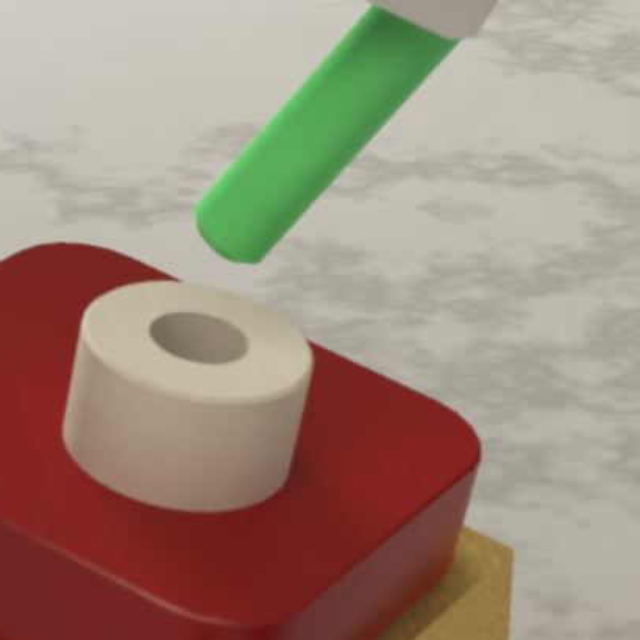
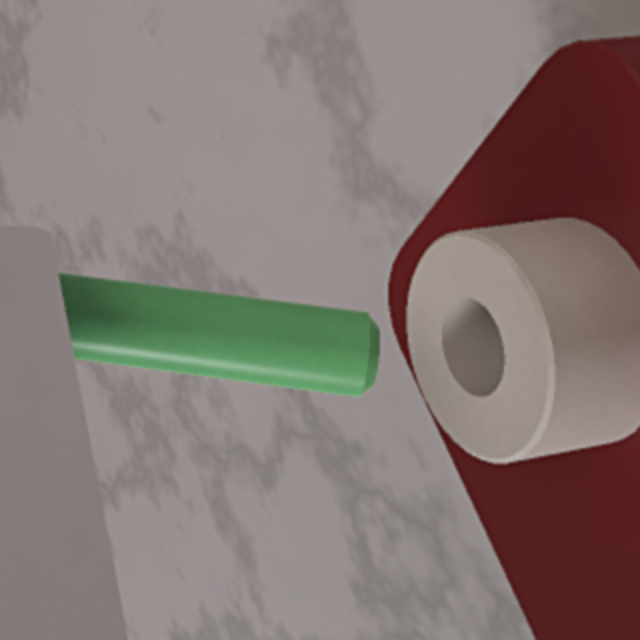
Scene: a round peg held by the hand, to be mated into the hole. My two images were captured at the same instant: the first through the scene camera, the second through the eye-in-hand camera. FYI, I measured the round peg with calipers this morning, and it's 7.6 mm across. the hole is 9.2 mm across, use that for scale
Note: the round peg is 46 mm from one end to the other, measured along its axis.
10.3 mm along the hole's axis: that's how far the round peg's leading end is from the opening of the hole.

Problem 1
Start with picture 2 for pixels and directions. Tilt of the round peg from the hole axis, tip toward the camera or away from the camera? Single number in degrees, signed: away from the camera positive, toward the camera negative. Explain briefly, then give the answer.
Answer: If it were straight, the round peg would be seen about 59° from end-on
It's seen about 81° from end-on
Its rear end leans 81 - 59 = 22° away from the camera, so its tip points toward the camera
=> -22
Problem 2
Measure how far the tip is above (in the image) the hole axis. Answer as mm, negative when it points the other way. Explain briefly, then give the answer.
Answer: Tip at [374, 355], hole at [472, 346]
Gap along the axis ≈ 10.3 mm
Pushed straight in, it lands at [472, 340]
Its miss has a component of 6.4 px up in the image
Scale that way ≈ 11.15 px/mm
Offset = 6.4 / 11.15 = 0.6 mm
=> 0.6
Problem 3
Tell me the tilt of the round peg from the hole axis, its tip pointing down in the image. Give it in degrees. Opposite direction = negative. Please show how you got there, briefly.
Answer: Tip at [374, 355]
20 mm back along its center line: [150, 326]
If it were straight, that would be at [169, 388]
The difference has a component of 66.7 px up in the image
At about 11.55 px/mm, that's 66.7 / 11.55 = 5.8 mm
Its rear end leans asin(5.8 / 20) = 17° that way, so its tip points down in the image
=> 17
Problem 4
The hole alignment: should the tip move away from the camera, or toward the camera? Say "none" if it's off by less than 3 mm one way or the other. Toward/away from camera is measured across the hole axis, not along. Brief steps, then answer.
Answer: Picture 2: tip at [374, 355], hole at [472, 346]
Picture 1: tip at [221, 240], hole at [199, 337]
Let g be the gap along the axis, d the offset away from picture 2's camera, and s the offset downward in picture 2
s ≈ -0.6 mm
In picture 2 it looks 8.3 mm out along the axis: 0.82 g + 0.57 d = 8.3
In picture 1 it looks 0.2 mm across the axis (right is positive): 0.77 d - 0.64 s = 0.2
Solving: g = 10.3 mm, d = -0.2 mm
=> none
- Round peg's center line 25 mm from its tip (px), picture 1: [403, 37]
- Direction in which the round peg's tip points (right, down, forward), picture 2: [0.99, 0.12, -0.12]
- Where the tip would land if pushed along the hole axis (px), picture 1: [200, 341]
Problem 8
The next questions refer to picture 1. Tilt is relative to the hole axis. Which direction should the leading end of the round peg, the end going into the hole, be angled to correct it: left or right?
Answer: right
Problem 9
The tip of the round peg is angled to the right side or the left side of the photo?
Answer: It is angled to the left side.
